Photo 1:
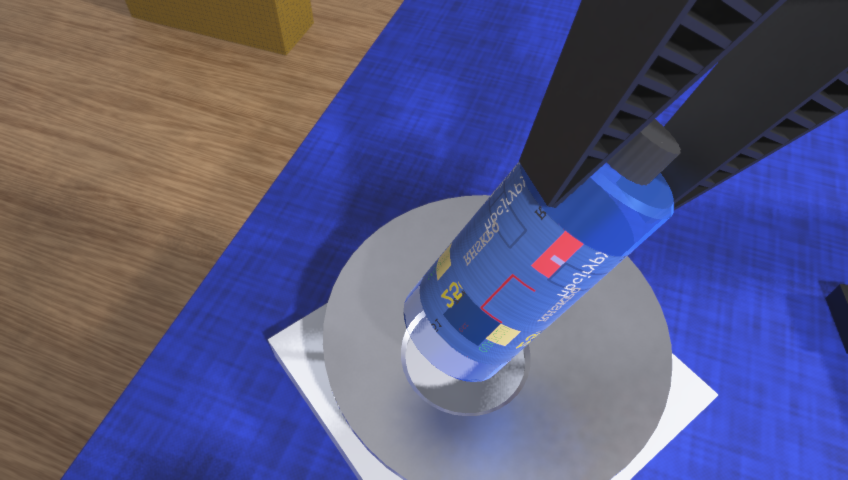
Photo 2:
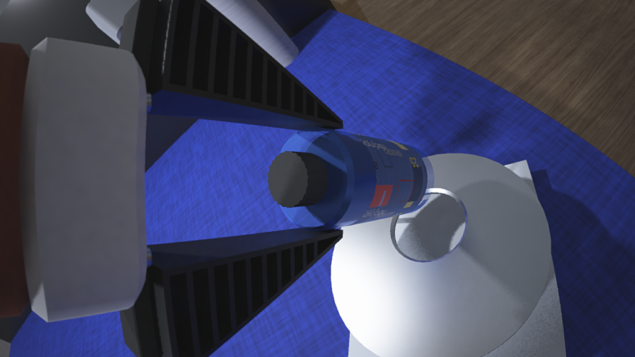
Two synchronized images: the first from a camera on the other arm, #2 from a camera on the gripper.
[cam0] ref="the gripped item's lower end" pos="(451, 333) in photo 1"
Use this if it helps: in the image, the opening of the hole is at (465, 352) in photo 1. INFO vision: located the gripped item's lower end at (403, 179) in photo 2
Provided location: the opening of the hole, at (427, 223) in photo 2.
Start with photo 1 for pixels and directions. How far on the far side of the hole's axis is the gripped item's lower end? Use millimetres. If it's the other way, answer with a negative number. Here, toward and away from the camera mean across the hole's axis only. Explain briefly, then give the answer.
Photo 1: leading end at (451, 333), hole at (465, 352)
Photo 2: leading end at (403, 179), hole at (427, 223)
Let g be the gap along the axis, d the offset away from photo 1's camera, and s the offset to the right in photo 1
s ≈ -6.6 mm
In photo 1 it looks 6.4 mm out along the axis: 0.45 g + 0.89 d + 0.02 s = 6.4
In photo 2 it looks 31.7 mm out along the axis: 0.51 g - 0.81 d - 0.3 s = 31.7
Solving: g = 38.8 mm, d = -12.3 mm
Final answer: -12.3
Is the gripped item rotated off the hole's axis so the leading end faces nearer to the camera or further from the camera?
nearer
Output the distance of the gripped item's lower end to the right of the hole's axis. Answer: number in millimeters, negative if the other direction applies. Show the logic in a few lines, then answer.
Leading end at (451, 333), hole at (465, 352)
Gap along the axis ≈ 39.1 mm
Pushed straight in, it lands at (447, 377)
Its miss has a component of 15.5 px to the left
Scale that way ≈ 2.33 px/mm
Offset = 15.5 / 2.33 = 6.7 mm
Final answer: -6.7
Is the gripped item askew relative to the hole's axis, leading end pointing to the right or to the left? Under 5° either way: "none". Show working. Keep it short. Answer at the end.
Leading end at (451, 333)
50 mm back along its center line: (533, 247)
If it were straight, that would be at (458, 255)
The difference has a component of 75.6 px to the right
At about 3.19 px/mm, that's 75.6 / 3.19 = 23.7 mm
Its rear end leans asin(23.7 / 50) = 28° that way, so its leading end points to the left
Final answer: left
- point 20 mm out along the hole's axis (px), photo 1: (468, 330)
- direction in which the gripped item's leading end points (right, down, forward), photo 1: [-0.51, 0.64, 0.57]
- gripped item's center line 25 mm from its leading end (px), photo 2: (384, 179)
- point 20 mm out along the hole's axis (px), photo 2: (419, 210)
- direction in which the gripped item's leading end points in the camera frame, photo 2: [0.64, 0.00, 0.77]
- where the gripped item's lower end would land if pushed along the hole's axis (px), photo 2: (421, 208)
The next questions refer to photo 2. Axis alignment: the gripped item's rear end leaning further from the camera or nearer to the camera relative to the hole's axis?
nearer
